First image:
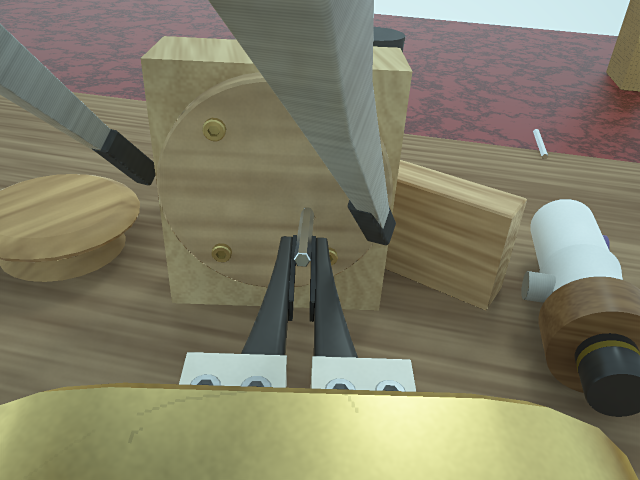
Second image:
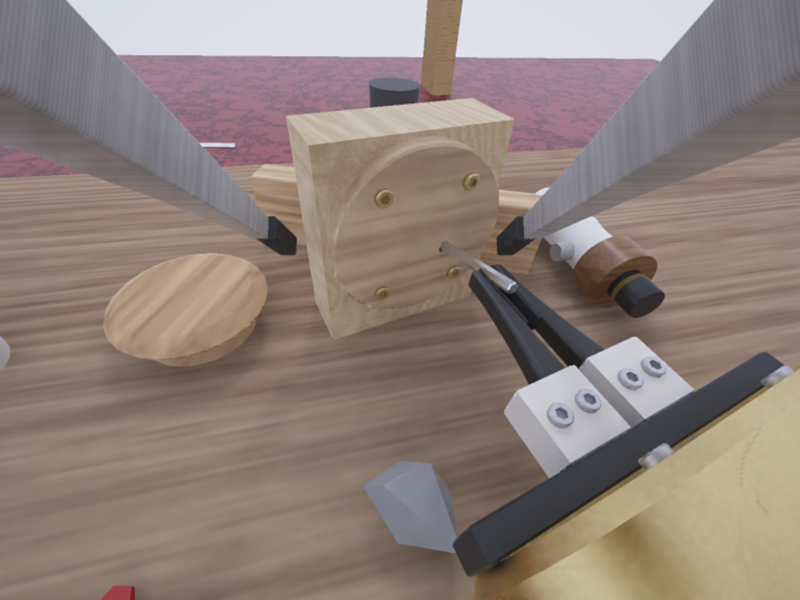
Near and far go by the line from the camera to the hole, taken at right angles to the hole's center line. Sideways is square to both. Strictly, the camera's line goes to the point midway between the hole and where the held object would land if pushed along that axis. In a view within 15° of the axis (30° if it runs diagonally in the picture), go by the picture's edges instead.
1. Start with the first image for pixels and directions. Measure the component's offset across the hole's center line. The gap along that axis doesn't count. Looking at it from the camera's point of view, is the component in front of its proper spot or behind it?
front
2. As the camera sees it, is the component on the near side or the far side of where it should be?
the near side
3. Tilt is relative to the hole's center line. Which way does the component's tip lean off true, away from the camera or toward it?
Away
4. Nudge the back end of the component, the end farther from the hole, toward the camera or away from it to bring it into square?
Away from it
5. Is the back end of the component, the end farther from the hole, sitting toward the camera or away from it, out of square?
Toward the camera
